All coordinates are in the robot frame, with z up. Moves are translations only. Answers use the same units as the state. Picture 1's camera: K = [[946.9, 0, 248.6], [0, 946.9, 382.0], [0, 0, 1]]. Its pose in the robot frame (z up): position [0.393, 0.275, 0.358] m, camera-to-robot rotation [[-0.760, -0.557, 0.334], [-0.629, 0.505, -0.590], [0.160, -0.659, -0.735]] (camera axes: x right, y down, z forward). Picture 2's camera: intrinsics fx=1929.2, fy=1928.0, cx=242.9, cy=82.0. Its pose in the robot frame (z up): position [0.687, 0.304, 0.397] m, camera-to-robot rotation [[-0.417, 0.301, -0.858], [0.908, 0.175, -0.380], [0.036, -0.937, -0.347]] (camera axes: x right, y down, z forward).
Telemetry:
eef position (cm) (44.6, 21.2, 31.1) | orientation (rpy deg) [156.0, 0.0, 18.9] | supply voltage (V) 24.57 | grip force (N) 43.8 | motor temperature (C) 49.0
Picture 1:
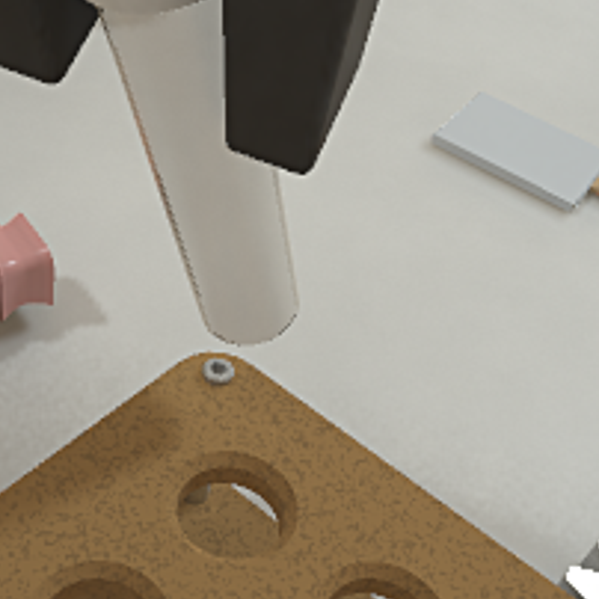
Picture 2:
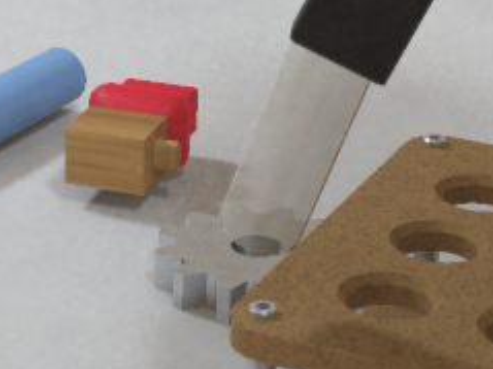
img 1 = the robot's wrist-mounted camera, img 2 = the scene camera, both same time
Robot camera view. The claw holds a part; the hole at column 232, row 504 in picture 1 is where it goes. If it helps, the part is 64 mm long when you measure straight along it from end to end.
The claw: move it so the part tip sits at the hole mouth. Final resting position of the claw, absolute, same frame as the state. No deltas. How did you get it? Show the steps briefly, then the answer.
Now at (44.6, 21.2, 31.1)
Move by (-1.4, 1.7, -1.3)
x: 44.6 - 1.4 = 43.2
y: 21.2 + 1.7 = 22.9
z: 31.1 - 1.3 = 29.8
Answer: (43.2, 22.9, 29.8)
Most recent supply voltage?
24.57 V
